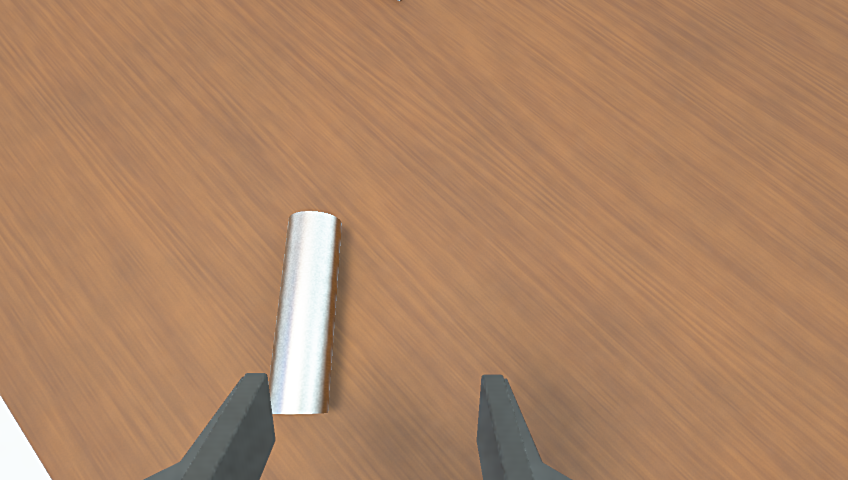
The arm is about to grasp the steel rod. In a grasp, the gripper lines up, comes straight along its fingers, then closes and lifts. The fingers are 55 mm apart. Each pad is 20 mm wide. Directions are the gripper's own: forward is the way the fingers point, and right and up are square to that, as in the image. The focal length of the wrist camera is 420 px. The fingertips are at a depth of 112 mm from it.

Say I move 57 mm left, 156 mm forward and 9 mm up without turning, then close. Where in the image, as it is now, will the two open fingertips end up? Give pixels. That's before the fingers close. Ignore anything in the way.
(258, 212) and (350, 213)

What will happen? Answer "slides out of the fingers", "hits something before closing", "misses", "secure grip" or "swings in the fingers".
swings in the fingers
